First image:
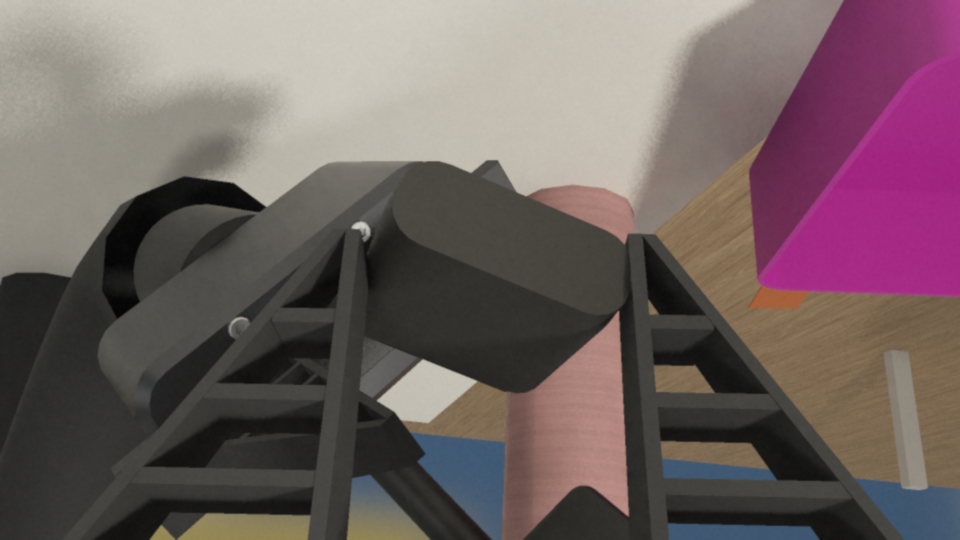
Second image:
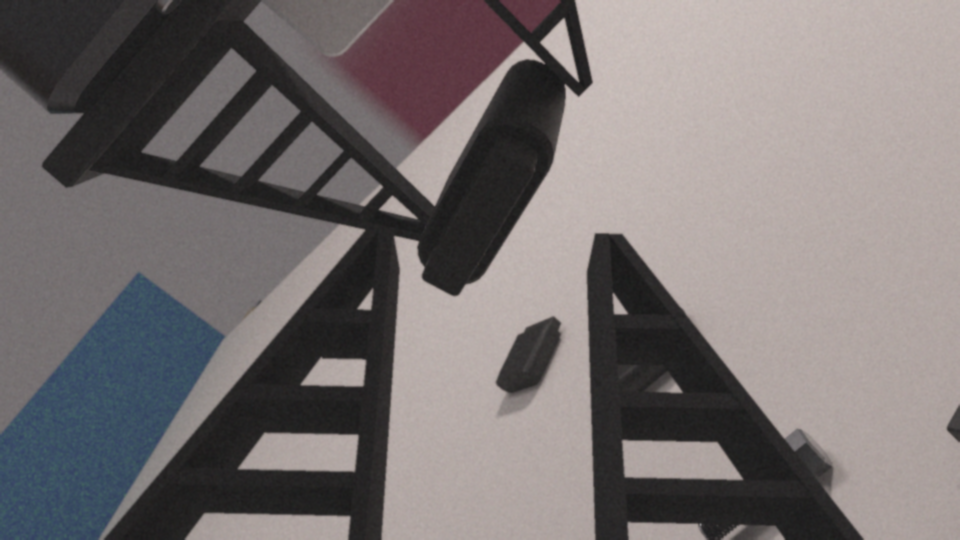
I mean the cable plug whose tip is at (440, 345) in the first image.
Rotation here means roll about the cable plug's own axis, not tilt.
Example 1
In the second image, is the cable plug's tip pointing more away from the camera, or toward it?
Toward
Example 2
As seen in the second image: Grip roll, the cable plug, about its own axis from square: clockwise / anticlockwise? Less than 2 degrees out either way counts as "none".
Anticlockwise
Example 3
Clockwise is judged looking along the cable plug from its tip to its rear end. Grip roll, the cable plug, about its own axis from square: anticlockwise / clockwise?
Anticlockwise
